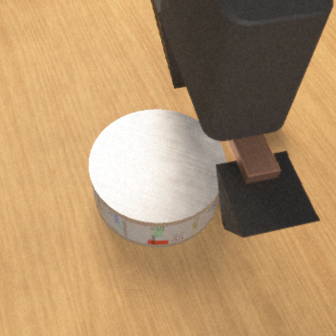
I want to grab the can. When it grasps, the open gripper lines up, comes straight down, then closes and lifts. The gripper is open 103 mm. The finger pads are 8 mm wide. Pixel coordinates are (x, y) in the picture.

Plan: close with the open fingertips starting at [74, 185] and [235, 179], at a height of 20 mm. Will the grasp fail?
No
